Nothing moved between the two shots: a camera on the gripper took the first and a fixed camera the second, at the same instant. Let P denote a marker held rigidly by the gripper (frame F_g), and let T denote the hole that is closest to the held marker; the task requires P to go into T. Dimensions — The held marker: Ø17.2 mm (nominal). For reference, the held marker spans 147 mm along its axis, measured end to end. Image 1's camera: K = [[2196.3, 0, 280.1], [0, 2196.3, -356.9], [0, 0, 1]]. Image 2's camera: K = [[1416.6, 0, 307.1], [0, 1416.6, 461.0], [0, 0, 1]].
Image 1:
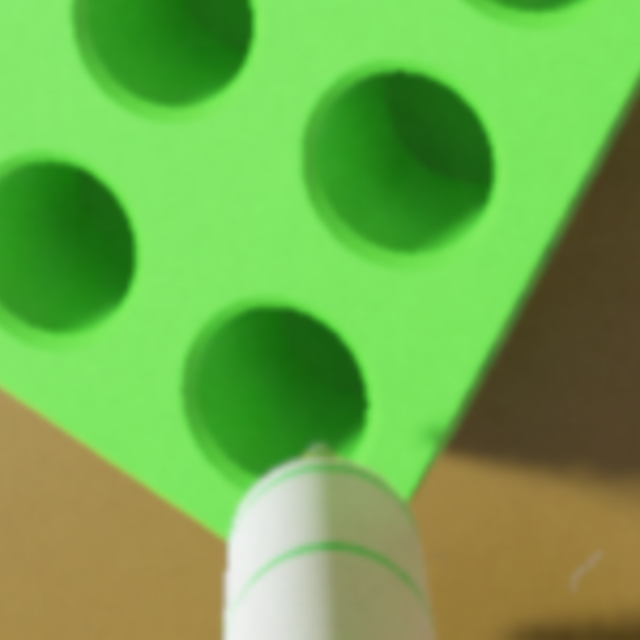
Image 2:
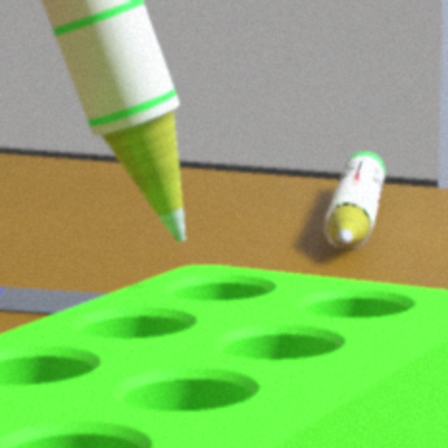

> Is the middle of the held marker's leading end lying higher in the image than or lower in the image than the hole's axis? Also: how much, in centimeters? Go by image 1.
lower, 0.1 cm

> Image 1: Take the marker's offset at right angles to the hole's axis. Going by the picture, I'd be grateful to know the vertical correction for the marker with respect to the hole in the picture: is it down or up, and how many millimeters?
Up, 1 mm
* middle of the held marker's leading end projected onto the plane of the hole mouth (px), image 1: (345, 420)
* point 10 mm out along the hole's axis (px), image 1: (248, 434)
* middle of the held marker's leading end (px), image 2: (181, 240)
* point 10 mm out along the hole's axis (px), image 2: (218, 236)
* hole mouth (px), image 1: (278, 399)
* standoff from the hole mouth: 0.9 cm

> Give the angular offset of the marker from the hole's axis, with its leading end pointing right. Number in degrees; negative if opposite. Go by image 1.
-18

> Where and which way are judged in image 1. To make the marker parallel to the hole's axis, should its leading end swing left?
no
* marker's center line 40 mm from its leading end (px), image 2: (105, 37)
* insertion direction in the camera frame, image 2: [0.01, 0.94, 0.35]
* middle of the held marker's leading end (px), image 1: (320, 452)
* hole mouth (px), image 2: (220, 287)
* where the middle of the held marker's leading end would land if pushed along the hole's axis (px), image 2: (182, 285)
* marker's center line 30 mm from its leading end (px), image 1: (327, 578)

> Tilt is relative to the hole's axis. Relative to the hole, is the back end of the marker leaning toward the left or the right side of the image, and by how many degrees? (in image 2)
Toward the left side, 18 degrees

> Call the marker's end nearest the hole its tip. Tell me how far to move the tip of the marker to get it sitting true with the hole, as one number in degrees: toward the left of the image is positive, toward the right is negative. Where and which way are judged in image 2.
18°

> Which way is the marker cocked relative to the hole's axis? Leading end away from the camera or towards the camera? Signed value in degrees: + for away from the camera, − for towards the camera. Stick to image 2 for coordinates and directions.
0

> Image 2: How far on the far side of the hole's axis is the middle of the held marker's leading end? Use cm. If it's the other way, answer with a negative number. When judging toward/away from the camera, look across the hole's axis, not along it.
0.2
